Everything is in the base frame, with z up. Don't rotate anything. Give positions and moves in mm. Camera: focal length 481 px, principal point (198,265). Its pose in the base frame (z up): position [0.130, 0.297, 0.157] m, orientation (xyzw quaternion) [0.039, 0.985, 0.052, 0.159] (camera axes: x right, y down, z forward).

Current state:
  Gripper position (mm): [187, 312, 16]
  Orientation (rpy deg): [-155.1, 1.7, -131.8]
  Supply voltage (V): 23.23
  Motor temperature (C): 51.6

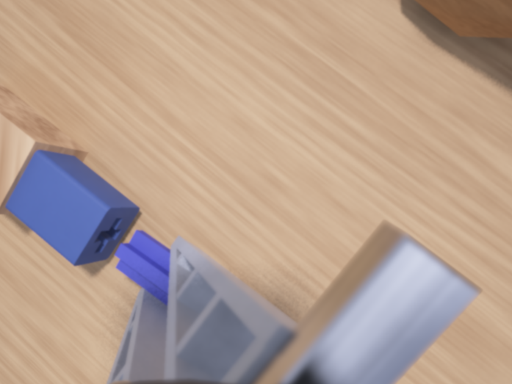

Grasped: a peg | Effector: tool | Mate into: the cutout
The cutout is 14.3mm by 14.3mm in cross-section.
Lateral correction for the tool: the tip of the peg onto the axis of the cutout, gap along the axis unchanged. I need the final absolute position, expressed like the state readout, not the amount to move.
[188, 313, 14]

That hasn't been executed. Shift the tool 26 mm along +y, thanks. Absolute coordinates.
[187, 338, 16]
